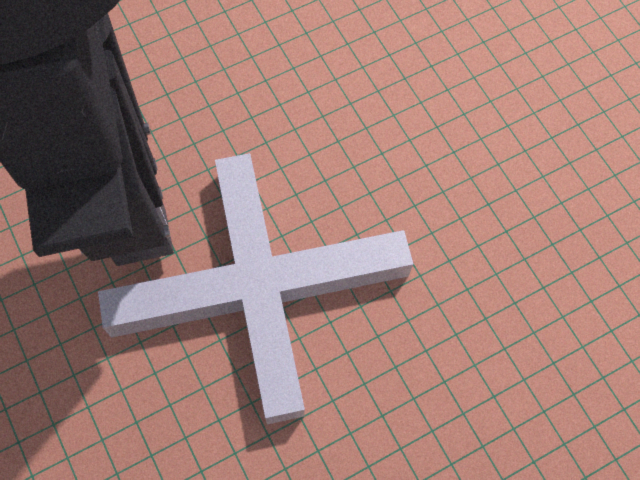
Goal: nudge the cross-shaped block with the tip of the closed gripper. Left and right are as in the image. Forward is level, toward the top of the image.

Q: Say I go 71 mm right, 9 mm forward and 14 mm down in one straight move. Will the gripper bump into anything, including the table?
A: Yes
